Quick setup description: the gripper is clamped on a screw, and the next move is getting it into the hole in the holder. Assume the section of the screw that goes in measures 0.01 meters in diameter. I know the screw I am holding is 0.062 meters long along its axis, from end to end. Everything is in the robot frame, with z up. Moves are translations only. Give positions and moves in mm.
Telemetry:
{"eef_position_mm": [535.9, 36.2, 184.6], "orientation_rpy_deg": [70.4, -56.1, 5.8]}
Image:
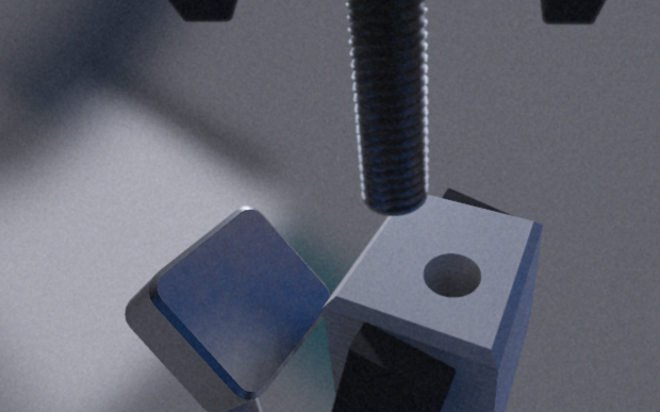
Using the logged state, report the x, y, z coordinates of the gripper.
[535.9, 36.2, 184.6]
